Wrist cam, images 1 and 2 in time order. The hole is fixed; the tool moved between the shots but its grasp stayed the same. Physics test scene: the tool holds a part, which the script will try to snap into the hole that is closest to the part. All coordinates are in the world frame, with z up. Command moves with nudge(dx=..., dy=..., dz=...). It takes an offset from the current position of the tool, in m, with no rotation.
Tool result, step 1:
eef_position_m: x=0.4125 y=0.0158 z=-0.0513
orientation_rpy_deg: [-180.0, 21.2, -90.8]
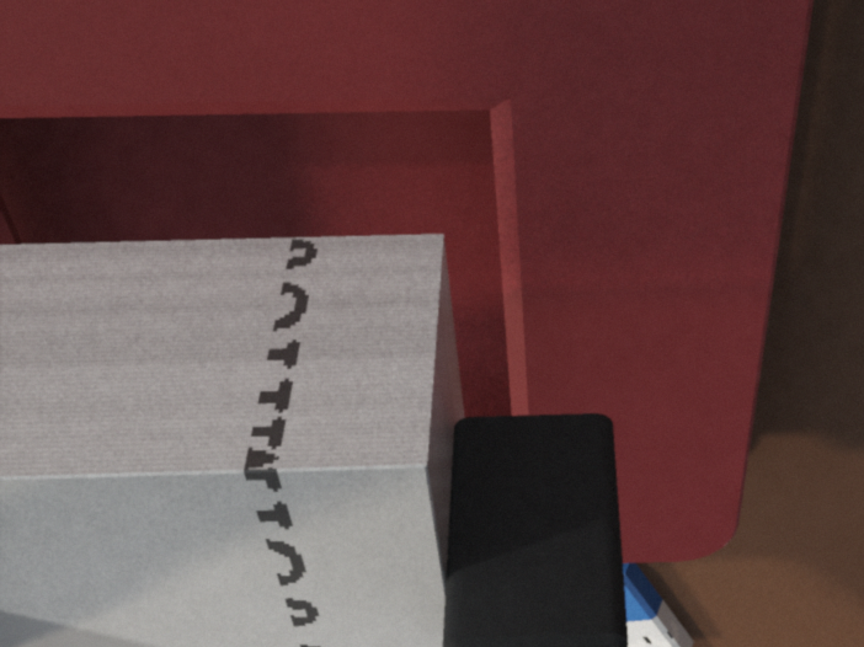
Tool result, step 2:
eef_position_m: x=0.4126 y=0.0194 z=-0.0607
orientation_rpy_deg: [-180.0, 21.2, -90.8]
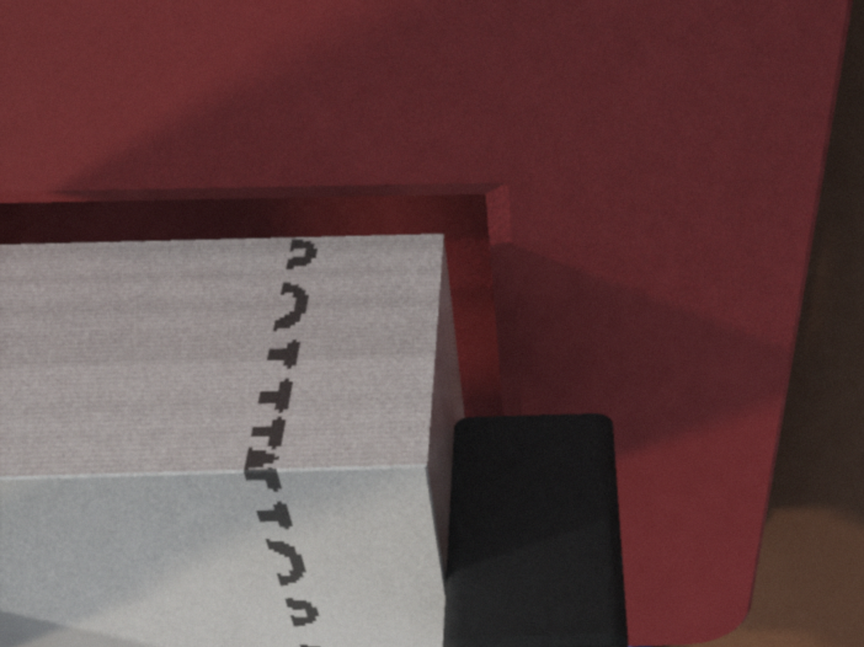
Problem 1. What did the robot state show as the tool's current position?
x=0.4126 y=0.0194 z=-0.0607
